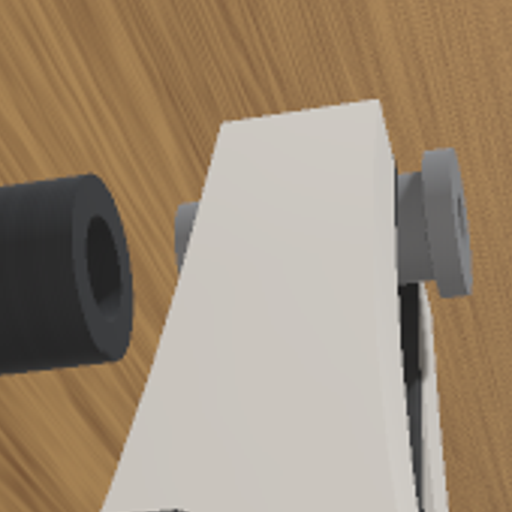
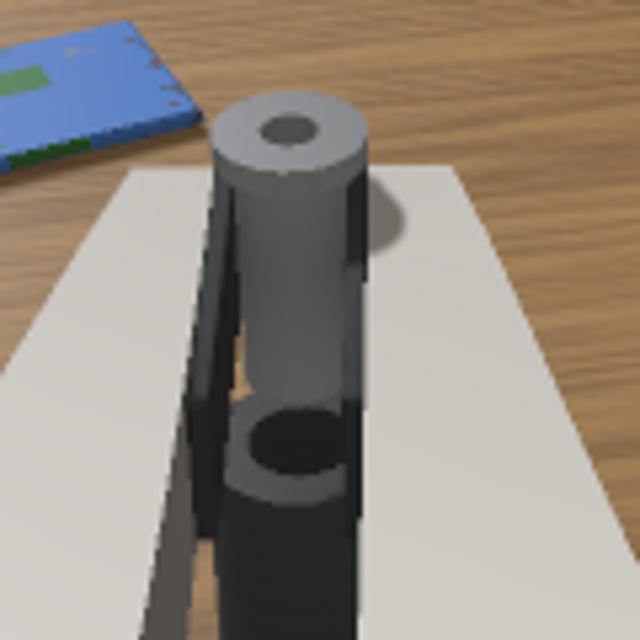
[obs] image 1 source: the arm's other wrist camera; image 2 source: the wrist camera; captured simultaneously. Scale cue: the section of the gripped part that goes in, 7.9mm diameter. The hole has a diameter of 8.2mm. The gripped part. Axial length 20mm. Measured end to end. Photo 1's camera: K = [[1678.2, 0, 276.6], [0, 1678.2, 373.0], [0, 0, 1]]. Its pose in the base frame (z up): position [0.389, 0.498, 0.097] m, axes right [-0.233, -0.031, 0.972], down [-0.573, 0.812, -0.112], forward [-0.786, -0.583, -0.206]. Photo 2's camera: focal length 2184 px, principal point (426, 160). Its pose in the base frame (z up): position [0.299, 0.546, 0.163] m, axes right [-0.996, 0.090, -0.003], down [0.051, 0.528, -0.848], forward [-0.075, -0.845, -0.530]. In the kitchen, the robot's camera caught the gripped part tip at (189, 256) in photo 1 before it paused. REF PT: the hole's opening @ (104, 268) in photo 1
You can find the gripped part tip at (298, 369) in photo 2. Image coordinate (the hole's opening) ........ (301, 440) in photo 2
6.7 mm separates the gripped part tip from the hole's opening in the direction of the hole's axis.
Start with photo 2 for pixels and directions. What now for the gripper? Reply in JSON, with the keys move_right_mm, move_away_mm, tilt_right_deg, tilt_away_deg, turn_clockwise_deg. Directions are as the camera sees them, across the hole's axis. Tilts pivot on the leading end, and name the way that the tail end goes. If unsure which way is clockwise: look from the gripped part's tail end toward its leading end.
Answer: {"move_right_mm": 0.0, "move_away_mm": 0.0, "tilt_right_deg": 0, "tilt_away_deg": 0, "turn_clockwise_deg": 0}
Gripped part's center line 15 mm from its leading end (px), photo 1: (387, 231)
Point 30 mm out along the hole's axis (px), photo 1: (501, 216)
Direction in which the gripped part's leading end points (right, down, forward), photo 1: [-0.97, 0.11, 0.20]
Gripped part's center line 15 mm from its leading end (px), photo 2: (291, 196)
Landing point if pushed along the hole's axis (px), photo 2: (301, 440)
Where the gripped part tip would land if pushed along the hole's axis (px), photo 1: (104, 267)
